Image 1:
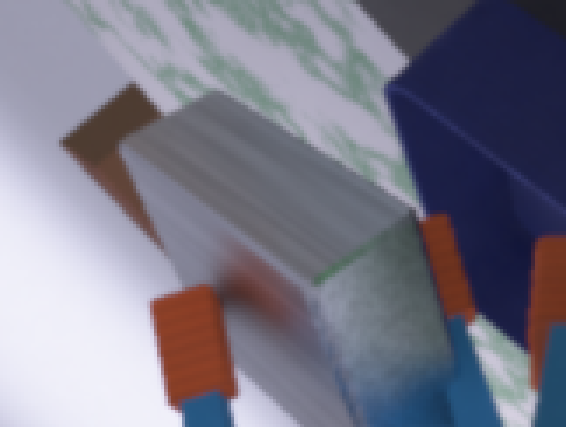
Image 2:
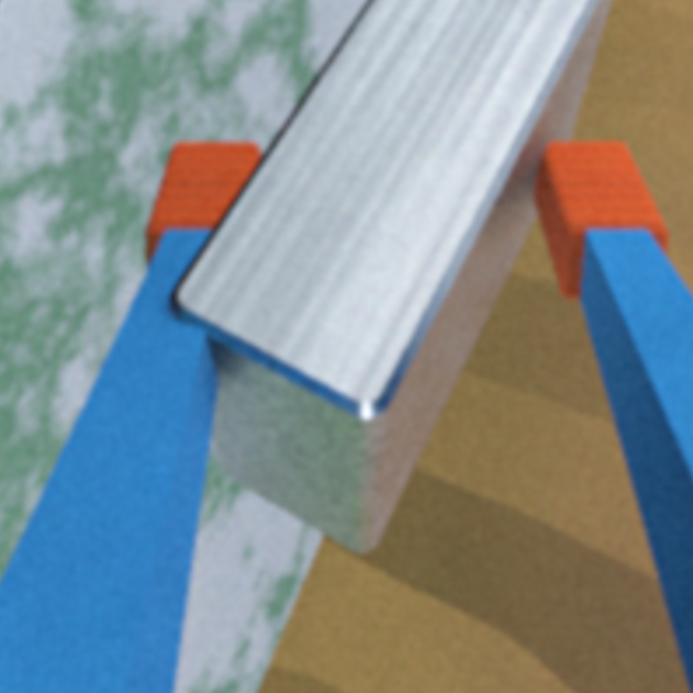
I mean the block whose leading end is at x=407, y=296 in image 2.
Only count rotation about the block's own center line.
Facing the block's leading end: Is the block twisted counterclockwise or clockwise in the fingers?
Counterclockwise
